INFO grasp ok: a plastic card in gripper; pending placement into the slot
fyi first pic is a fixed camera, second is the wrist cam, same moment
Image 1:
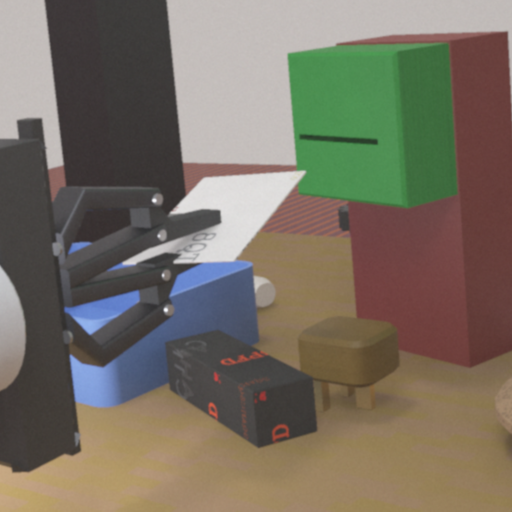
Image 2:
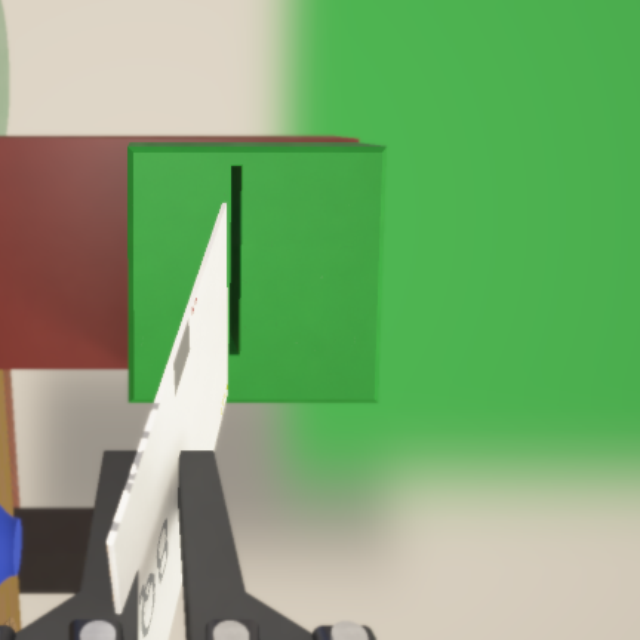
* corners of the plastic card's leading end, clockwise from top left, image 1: (206, 177), (303, 170), (303, 172), (207, 179)
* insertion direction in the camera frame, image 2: [0.00, -0.12, 0.99]
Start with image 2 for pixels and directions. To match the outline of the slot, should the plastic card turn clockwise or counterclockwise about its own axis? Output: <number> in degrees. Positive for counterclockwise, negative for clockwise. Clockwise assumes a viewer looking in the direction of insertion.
0
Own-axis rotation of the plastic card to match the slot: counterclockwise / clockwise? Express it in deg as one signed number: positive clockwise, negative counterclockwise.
0
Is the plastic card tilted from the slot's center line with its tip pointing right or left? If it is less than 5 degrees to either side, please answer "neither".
right
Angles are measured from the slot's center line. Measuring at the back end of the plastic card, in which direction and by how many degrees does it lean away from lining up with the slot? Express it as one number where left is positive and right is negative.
+14°
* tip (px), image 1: (254, 175)
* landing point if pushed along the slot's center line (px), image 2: (207, 262)
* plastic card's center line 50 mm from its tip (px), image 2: (177, 473)
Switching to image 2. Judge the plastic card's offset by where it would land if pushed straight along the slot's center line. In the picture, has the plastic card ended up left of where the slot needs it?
Yes
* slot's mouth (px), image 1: (336, 139)
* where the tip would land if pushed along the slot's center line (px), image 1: (338, 155)
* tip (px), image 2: (225, 304)
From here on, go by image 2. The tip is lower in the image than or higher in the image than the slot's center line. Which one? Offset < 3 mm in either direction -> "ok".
ok
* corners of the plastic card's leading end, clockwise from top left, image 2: (222, 207), (226, 208), (227, 389), (223, 388)
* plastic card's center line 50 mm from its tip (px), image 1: (211, 223)
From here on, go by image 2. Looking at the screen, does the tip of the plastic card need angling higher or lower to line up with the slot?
Lower
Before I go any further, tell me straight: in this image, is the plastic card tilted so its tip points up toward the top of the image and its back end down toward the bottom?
Yes
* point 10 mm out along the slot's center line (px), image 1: (322, 142)
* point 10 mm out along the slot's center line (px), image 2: (239, 267)
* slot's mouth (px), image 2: (235, 261)
